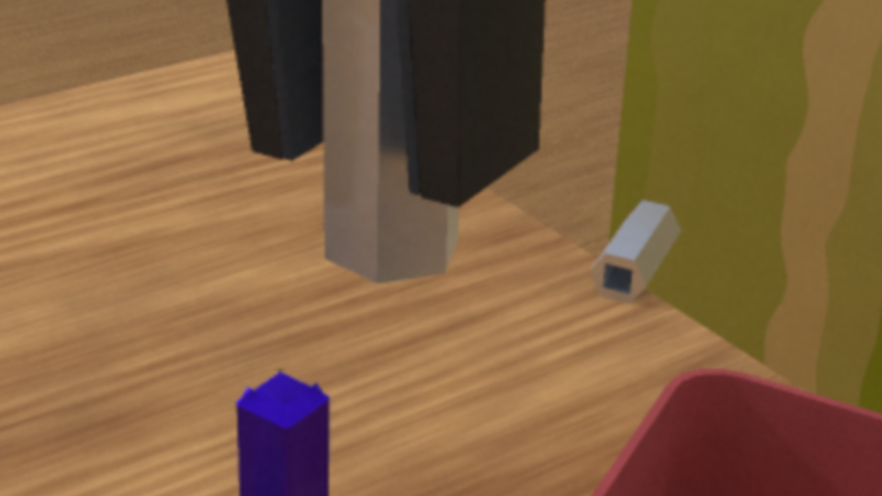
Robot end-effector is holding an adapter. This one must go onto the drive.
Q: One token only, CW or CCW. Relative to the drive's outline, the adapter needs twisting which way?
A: CW

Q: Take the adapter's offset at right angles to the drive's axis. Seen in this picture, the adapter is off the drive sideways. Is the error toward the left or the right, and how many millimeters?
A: Toward the right, 15 mm

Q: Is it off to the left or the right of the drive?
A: right

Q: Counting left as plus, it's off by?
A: -15 mm

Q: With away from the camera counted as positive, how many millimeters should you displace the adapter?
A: -22 mm

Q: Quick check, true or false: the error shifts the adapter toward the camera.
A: False

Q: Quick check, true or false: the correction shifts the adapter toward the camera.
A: True
